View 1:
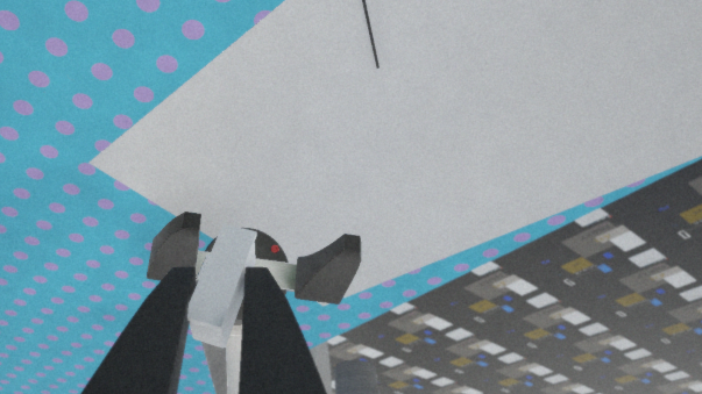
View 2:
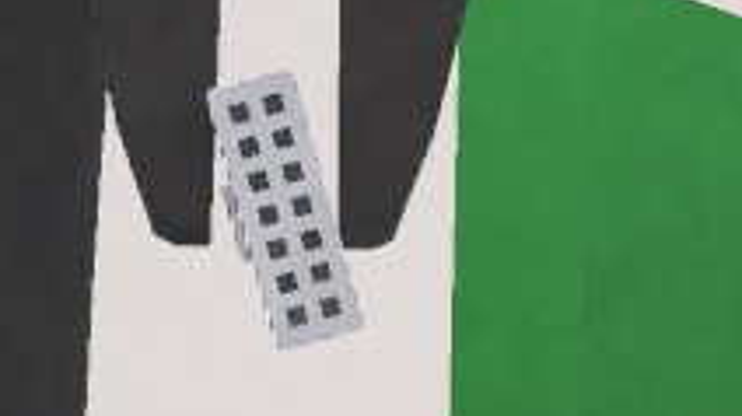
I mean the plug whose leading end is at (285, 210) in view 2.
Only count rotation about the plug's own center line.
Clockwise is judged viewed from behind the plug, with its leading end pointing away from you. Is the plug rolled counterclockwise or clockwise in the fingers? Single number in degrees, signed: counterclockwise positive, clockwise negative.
-17

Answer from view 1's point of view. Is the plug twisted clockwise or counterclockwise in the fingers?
clockwise

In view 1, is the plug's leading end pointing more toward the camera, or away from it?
away

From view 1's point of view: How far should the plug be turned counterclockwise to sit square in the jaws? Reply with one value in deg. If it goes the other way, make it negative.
+17

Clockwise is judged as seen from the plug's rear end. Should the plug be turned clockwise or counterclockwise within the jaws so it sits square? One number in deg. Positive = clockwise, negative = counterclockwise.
-17
